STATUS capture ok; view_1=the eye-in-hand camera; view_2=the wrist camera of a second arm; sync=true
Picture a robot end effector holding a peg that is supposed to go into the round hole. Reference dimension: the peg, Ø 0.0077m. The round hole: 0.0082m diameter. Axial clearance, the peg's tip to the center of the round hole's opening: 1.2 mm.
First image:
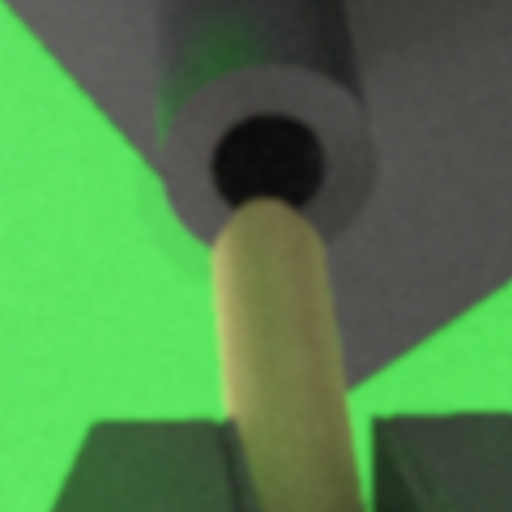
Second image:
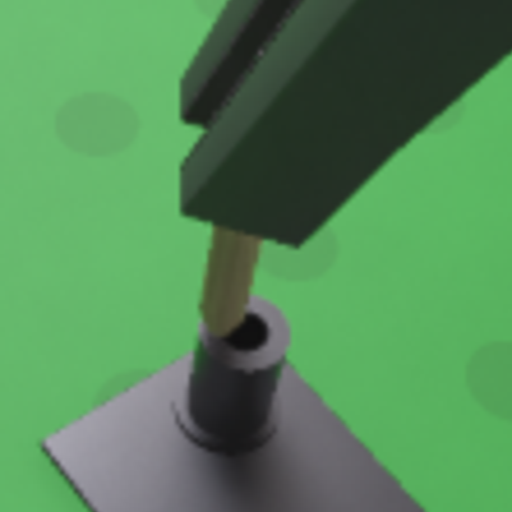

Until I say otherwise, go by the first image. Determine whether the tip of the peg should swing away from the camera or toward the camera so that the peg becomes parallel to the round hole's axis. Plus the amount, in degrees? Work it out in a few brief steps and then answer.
If it were straight, the peg would be seen about 27° from end-on
It's seen about 27° from end-on
Its tail end leans 27 - 27 = 0°
Final answer: 0 deg
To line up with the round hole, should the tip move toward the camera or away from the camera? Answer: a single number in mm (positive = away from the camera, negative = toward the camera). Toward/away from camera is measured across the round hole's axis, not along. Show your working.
The first image: tip at (264,230), round hole at (268,166)
The second image: tip at (219,323), round hole at (245,331)
Let g be the gap along the axis, d the offset away from the first image's camera, and s the offset to the right in the first image
s ≈ -0.9 mm
In the first image it looks 4.4 mm out along the axis: 0.43 g + 0.9 d = 4.4
In the second image it looks 0.2 mm out along the axis: 0.56 g - 0.28 d - 0.78 s = 0.2
Solving: g = 1.2 mm, d = 4.3 mm
Final answer: -4.3
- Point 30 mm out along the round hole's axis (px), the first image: (298,375)
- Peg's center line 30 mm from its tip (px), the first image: (292,449)
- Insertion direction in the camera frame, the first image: [0.01, -0.52, 0.86]
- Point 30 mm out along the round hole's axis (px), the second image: (271,218)
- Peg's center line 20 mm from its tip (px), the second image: (234,250)
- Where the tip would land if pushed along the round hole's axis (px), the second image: (218,327)
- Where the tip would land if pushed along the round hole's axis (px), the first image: (263,222)
